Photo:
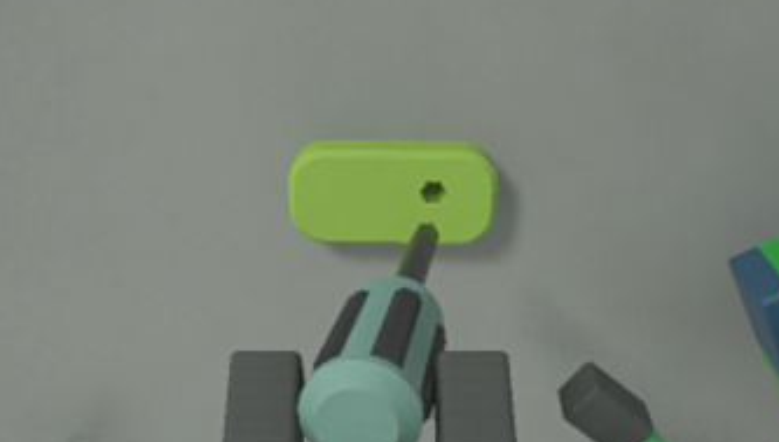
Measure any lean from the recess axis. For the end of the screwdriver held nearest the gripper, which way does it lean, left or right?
left
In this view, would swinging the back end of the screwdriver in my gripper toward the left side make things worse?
Yes
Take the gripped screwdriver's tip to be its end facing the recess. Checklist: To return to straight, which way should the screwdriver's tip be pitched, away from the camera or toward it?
The tip should be pitched 7.4° toward the camera.
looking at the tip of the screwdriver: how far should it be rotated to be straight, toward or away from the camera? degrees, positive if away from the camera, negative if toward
-7.4°
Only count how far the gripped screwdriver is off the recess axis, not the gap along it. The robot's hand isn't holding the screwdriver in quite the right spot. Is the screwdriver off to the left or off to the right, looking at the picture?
It's off to the left.
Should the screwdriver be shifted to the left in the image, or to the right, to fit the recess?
It should be shifted to the right.
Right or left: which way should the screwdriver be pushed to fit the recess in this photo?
It should be pushed to the right.
